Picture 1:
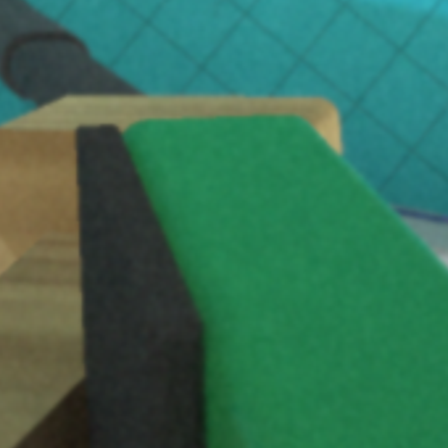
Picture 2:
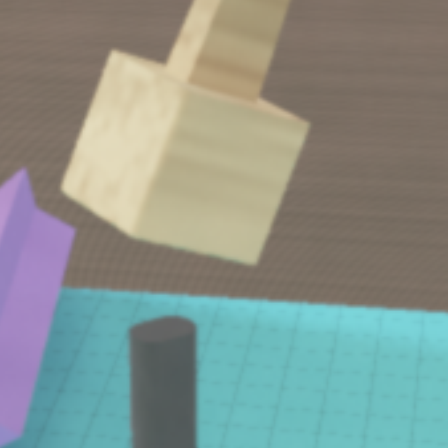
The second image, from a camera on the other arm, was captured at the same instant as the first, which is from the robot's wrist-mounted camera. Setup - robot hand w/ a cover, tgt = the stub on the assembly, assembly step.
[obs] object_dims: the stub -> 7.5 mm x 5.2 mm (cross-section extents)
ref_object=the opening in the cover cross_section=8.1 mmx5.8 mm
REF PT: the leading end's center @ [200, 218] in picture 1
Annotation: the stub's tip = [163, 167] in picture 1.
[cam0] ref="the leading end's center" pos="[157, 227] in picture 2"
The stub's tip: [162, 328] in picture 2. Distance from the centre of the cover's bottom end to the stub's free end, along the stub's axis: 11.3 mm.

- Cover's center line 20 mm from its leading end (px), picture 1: [120, 292]
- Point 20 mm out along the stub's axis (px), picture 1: [239, 232]
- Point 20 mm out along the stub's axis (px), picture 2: [160, 153]
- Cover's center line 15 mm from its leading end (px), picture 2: [207, 95]
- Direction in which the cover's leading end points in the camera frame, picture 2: [-0.33, 0.93, 0.14]
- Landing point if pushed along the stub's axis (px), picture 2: [158, 324]
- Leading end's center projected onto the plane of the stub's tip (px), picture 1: [162, 183]
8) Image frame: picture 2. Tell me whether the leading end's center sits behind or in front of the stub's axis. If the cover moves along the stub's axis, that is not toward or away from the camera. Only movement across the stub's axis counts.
Behind
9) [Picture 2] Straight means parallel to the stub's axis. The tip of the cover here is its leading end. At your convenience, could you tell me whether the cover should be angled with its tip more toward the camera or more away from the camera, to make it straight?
Away
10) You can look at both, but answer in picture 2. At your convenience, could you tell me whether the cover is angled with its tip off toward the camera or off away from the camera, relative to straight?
Toward
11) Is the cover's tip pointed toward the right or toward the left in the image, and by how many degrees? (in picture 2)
Toward the left, 21°
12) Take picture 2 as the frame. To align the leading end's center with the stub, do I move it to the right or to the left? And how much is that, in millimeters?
0.4 mm right
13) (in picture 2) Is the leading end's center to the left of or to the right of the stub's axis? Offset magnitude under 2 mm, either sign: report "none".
none
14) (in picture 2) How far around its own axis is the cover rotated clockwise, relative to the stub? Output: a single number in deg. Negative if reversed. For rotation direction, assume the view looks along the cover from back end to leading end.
0
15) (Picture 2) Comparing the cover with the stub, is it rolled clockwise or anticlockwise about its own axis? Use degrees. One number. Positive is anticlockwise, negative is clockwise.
0
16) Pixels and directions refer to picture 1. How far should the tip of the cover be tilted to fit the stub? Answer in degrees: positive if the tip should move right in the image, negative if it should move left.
-24°
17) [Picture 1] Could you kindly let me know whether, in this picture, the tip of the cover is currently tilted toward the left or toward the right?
The tip is tilted toward the right.
